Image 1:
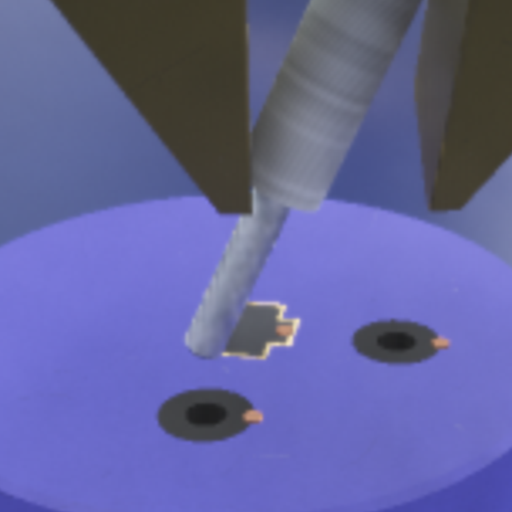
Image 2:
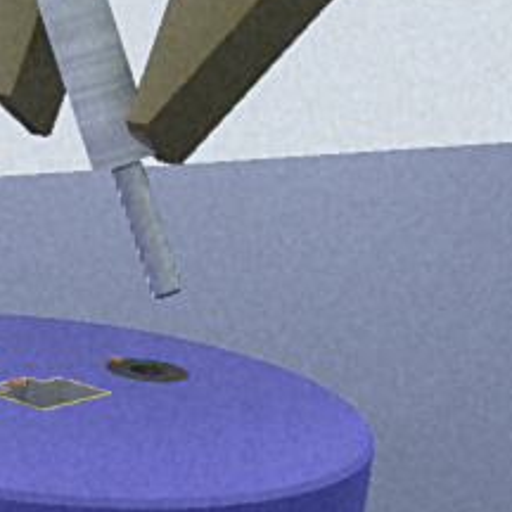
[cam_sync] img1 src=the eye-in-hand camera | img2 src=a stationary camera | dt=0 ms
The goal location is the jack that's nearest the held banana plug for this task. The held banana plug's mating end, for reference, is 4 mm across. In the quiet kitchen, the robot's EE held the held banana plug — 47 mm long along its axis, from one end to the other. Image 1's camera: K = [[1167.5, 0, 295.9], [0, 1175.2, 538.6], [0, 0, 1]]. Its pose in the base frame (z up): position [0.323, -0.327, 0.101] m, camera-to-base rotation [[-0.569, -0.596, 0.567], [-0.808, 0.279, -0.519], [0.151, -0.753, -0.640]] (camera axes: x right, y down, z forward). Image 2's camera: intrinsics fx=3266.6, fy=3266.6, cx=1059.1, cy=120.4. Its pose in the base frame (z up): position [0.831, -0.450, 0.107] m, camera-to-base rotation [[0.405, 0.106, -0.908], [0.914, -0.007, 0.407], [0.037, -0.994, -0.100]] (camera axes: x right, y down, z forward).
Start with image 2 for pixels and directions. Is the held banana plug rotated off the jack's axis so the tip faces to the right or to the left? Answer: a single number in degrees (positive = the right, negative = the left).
+25

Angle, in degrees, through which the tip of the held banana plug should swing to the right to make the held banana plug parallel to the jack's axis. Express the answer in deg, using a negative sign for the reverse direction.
-25

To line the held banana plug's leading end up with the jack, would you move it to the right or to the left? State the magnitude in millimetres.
left, 1.3 mm
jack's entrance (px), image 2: [147, 370]
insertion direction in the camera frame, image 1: [0.00, 0.78, 0.63]
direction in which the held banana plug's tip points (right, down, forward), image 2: [0.27, 0.95, 0.13]
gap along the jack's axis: 9.4 mm
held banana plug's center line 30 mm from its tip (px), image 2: [96, 72]
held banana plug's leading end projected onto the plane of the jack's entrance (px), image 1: [205, 431]
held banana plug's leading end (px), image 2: [168, 295]
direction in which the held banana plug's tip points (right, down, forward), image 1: [-0.43, 0.75, 0.51]
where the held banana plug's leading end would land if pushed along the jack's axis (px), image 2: [158, 365]
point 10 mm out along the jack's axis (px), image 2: [158, 295]
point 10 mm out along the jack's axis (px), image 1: [201, 330]
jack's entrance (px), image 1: [206, 414]
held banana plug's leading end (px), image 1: [200, 351]

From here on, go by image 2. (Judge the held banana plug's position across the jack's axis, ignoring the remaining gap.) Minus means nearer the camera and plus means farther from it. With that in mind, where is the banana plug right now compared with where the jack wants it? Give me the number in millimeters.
+3.0 mm

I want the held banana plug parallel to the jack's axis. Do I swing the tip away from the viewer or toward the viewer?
away
